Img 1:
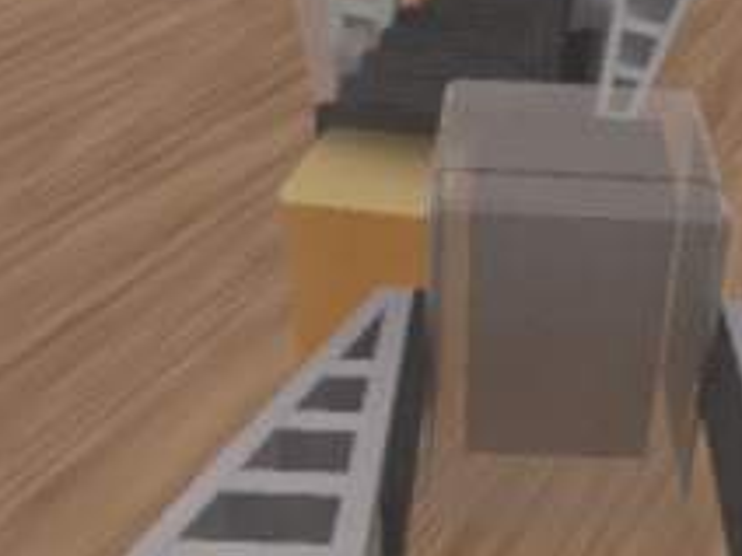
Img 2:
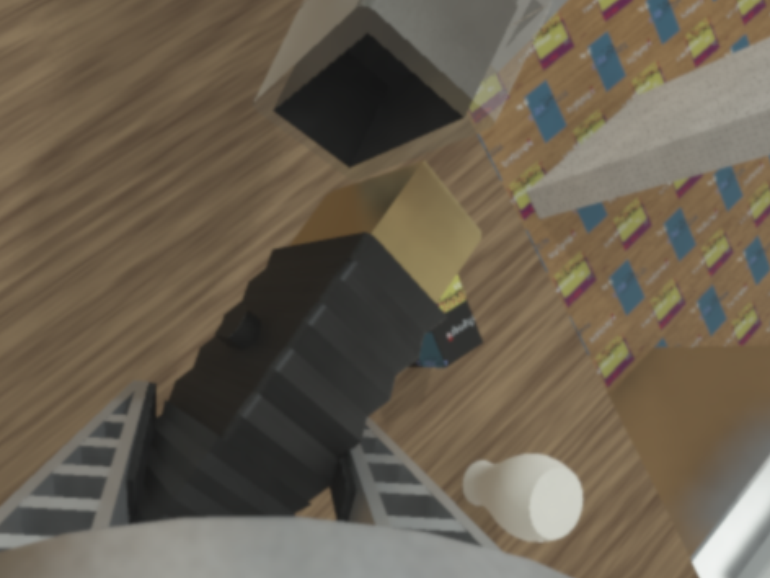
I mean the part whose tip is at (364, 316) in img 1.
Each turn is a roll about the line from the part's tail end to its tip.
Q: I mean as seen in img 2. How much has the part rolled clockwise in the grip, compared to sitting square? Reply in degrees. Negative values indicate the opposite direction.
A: 24
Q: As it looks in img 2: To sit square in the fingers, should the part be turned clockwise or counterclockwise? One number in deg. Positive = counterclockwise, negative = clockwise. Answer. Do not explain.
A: 24
